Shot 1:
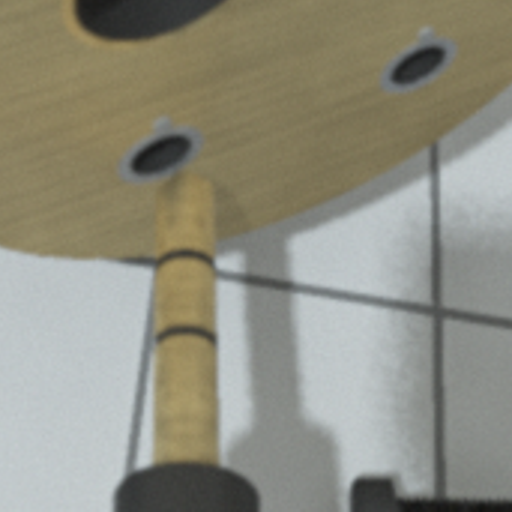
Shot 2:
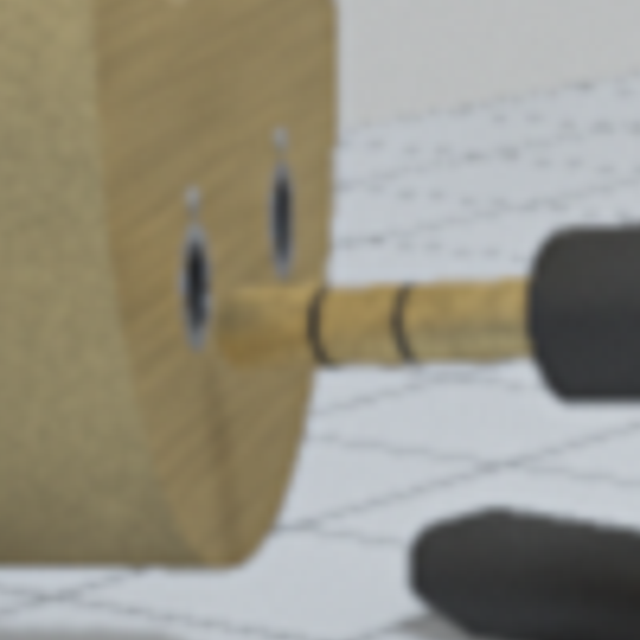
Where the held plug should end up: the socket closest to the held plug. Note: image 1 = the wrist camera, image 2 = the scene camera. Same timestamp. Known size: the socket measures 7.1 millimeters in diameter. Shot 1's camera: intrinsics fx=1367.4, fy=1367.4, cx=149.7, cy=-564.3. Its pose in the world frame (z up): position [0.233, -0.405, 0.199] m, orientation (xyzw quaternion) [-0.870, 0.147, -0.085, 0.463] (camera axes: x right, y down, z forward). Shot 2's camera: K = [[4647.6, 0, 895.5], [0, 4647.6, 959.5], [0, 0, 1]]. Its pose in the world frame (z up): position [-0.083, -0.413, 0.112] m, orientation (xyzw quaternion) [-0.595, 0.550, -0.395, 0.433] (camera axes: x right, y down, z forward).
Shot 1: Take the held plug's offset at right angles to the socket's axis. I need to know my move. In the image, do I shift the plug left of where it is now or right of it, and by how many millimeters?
Left of it, 1.3 mm
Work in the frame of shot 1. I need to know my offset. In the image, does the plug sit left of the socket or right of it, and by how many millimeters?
Right of it, 1.3 mm
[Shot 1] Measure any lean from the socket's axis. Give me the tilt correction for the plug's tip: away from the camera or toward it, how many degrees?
Toward the camera, 11°
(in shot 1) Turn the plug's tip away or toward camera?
toward
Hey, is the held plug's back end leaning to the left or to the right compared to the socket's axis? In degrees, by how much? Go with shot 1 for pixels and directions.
19 degrees left
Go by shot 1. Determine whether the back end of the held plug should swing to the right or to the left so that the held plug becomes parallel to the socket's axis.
Right
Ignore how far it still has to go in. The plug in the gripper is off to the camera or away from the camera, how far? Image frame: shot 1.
Away from the camera, 4.2 mm.
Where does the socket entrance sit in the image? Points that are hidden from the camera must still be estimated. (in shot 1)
[160, 154]
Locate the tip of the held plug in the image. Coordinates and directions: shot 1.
[185, 185]
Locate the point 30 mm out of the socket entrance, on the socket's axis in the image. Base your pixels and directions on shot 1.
[272, 462]
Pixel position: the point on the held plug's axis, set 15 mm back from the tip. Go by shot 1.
[185, 327]
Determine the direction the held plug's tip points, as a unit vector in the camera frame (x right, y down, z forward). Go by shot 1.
[0.02, -0.46, 0.89]
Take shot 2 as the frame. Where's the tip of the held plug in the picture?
[231, 331]
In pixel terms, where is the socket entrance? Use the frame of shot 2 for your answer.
[195, 286]
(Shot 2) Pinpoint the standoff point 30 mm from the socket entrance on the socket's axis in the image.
[587, 290]
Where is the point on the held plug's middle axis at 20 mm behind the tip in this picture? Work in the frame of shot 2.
[454, 322]
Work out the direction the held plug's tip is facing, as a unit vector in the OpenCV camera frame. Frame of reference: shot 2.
[-0.90, -0.02, 0.44]
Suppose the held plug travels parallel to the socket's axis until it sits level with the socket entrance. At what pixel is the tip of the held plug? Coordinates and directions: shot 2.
[204, 331]
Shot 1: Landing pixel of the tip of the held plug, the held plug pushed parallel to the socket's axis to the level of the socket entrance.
[178, 167]
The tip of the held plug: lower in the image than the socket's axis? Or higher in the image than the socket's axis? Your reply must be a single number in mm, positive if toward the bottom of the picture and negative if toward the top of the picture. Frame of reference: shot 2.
3.4
